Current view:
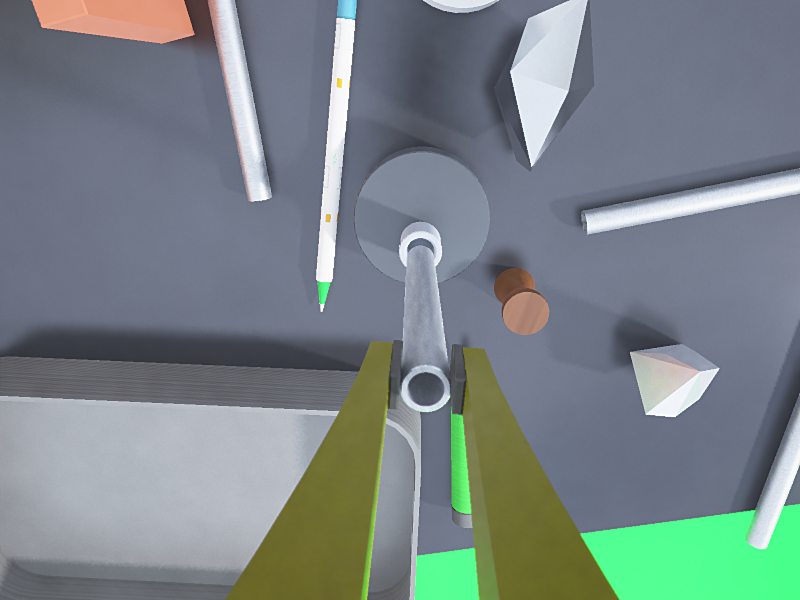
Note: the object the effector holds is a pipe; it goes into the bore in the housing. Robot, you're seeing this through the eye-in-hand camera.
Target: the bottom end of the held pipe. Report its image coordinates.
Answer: (420, 259)
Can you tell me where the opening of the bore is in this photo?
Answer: (420, 252)
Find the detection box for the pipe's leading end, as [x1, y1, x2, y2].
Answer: [406, 245, 434, 272]
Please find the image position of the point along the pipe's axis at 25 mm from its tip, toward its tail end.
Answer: (421, 274)
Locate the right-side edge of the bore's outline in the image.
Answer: (434, 252)
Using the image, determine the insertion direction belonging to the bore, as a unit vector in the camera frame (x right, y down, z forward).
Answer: [0.04, -0.33, 0.94]
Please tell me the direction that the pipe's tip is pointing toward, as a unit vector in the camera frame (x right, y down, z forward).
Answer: [0.03, -0.29, 0.96]
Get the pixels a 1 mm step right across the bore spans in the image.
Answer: 2.4
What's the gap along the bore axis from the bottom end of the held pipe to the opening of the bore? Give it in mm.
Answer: Can't tell exactly from nearly end-on: about 0 to 18 mm. A look from the side would settle it.
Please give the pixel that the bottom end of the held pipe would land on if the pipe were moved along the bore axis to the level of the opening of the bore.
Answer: (420, 252)
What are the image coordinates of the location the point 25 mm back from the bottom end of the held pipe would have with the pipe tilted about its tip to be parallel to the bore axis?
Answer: (420, 277)
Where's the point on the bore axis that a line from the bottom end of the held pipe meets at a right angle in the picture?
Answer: (420, 259)
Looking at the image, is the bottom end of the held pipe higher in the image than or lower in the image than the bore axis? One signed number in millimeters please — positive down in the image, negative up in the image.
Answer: 0
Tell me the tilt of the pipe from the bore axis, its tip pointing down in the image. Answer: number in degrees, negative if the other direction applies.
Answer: +2
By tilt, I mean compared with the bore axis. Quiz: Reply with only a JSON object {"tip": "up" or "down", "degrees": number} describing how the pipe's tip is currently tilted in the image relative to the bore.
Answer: {"tip": "down", "degrees": 2}
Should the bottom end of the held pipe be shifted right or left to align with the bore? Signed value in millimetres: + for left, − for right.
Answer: 0
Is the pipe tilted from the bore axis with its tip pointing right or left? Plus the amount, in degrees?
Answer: 1 deg left
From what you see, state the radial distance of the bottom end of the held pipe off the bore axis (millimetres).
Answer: 0
